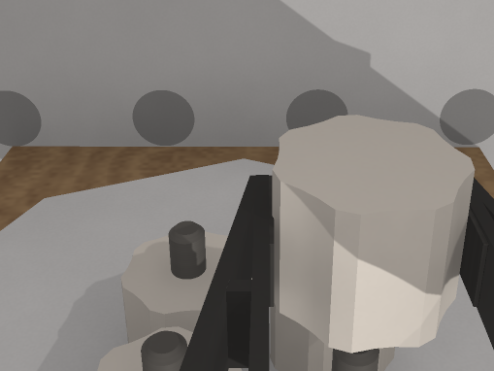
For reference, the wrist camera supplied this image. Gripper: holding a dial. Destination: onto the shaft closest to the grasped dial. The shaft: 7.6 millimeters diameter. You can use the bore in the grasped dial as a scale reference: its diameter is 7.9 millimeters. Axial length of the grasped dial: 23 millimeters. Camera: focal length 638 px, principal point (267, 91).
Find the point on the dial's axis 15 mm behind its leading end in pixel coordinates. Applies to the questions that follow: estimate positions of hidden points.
(366, 204)

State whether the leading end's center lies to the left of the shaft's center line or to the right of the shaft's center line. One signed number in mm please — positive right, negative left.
0.0

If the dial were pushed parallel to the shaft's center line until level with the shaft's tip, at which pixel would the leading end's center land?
(356, 342)

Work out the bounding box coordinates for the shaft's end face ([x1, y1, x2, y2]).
[341, 331, 371, 354]

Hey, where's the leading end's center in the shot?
(360, 285)

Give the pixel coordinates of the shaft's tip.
(356, 342)

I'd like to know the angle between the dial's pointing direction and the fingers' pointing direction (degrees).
90°

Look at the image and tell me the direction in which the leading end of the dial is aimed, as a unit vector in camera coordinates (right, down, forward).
[0.00, 0.92, 0.40]

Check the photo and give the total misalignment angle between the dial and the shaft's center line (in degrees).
0°
